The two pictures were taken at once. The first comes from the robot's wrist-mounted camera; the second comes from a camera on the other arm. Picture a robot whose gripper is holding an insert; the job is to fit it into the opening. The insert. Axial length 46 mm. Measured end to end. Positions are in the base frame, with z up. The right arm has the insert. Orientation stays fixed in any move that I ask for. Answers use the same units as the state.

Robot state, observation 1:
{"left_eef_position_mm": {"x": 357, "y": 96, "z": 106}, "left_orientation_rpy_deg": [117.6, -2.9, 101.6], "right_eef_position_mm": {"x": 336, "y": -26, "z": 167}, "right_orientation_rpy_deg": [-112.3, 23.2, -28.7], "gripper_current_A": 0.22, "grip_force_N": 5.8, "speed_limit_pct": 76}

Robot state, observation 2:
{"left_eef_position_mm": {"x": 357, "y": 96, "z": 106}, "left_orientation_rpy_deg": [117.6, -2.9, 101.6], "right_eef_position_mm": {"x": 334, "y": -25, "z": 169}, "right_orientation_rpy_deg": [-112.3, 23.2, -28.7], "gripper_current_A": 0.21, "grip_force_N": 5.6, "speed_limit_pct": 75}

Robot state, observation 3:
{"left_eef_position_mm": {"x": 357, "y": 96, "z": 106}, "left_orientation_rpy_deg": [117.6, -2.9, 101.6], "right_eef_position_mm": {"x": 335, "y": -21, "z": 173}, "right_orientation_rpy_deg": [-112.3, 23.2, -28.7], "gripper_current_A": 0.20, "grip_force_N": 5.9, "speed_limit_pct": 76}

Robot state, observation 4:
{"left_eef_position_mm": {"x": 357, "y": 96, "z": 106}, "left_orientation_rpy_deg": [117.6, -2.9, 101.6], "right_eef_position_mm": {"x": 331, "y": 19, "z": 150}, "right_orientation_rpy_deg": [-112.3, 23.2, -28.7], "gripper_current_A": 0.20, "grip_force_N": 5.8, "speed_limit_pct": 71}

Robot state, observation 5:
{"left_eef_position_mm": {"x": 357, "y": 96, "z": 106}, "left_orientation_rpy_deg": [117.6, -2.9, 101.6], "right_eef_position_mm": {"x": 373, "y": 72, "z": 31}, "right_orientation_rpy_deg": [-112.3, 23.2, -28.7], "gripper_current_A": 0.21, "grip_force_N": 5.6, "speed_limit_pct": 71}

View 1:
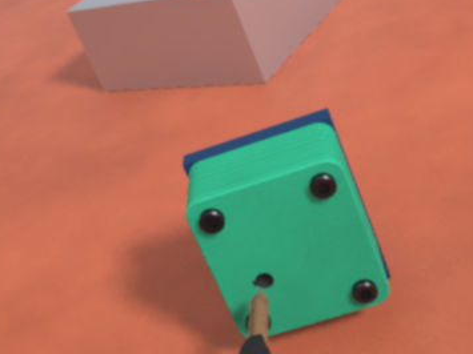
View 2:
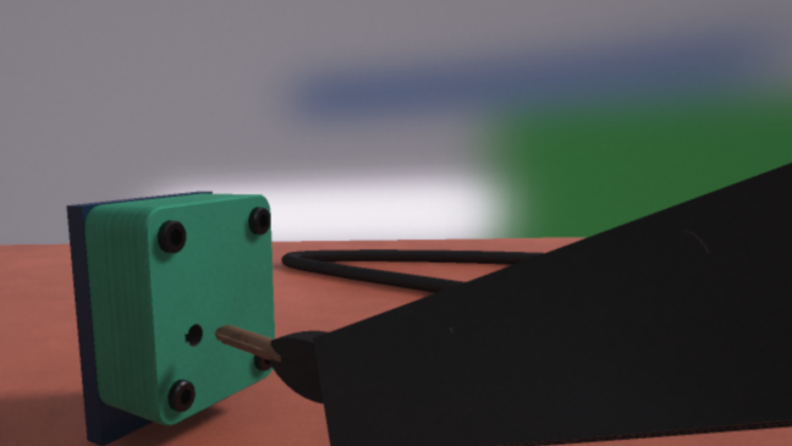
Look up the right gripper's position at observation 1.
{"x": 336, "y": -26, "z": 167}

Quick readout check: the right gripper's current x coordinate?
373
